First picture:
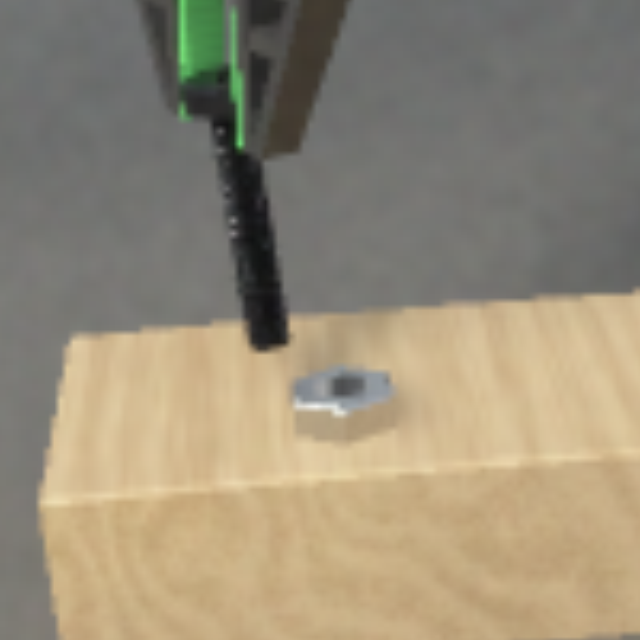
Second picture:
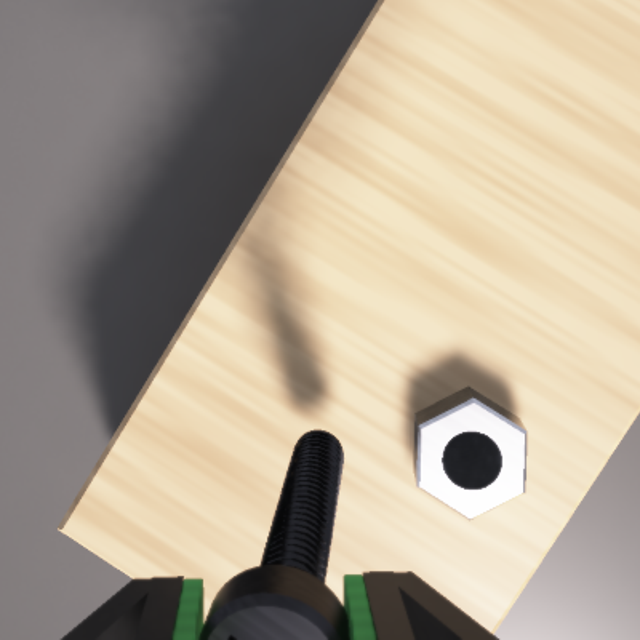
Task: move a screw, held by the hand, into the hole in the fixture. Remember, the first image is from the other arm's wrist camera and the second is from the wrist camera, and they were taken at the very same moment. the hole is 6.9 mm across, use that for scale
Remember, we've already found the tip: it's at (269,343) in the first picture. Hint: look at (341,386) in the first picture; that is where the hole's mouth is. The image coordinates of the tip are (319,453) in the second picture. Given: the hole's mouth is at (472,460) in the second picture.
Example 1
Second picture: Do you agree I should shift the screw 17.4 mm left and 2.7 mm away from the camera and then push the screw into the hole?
Not yet. That move goes the wrong way. Tilt the screw's rear end 3 degrees right and 3 degrees toward the camera, pivoting on its tip. Shift the screw 17.4 mm right and 2.7 mm away from the camera. Then push it straight in.
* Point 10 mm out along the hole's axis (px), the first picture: (336,312)
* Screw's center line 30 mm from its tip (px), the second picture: (283,615)
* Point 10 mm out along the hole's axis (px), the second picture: (486,498)
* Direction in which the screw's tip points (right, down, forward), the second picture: [0.13, -0.08, 0.99]
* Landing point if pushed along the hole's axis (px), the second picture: (319,451)
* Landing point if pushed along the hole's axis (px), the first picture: (269,345)
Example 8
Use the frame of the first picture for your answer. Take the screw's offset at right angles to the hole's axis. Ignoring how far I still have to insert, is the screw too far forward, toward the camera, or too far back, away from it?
It's too far back.
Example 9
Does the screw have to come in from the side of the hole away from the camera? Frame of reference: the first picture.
Yes
